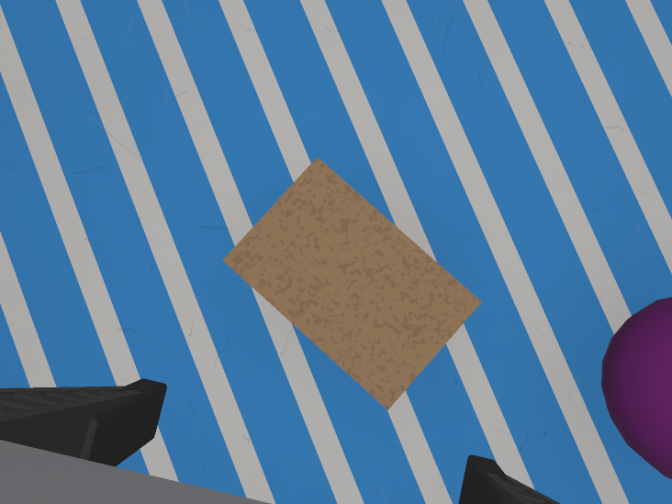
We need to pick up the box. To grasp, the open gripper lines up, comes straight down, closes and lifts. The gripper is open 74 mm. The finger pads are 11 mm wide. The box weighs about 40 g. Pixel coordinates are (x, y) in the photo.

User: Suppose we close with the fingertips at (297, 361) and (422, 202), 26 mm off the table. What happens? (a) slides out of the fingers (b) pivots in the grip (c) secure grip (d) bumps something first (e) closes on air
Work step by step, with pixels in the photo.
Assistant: Way in: clear.
The fingers overlap it by 24 mm from their tips.
Width at the pads: 44 mm
Once gripped, the pads press on it head-on.
Weight: about 40 g
Center of mass: (352, 281), 3 mm horizontally from the middle of where it's gripped
The pads can hold that.
Answer: c
